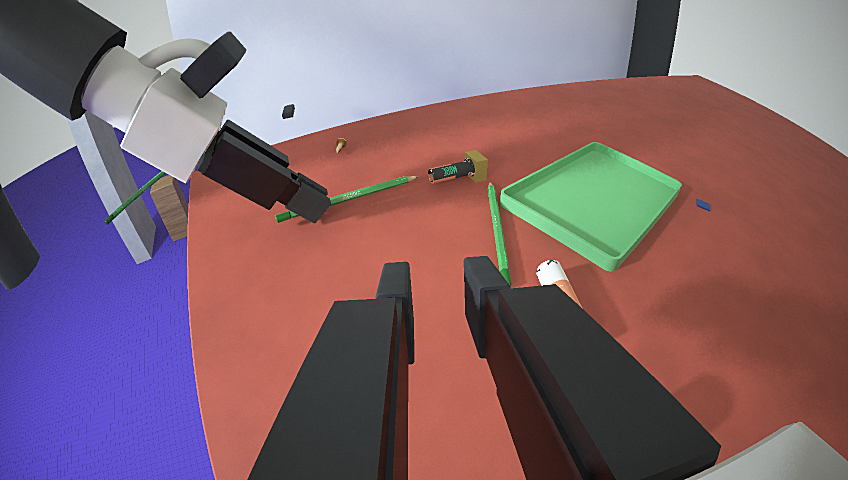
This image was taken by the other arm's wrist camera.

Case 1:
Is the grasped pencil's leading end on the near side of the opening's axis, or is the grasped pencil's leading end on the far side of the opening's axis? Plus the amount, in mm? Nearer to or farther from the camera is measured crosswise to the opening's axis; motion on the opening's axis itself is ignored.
Unclear from this view: probably between 6.0 mm to the near side and 6.0 mm to the far side. I'd look again from closer, or from another side.
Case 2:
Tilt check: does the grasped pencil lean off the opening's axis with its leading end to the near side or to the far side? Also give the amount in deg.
Far side, 2°
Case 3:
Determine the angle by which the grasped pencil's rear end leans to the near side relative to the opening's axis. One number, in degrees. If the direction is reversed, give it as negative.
2
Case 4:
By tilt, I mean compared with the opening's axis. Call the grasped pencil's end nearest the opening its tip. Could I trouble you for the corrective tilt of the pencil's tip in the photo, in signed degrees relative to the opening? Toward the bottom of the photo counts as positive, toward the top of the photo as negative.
+2°
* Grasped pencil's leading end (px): [418, 176]
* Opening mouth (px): [430, 176]
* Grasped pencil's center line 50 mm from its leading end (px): [368, 190]
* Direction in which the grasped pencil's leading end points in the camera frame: [0.90, -0.31, 0.31]
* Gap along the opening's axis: 11.7 mm
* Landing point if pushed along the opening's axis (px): [429, 173]
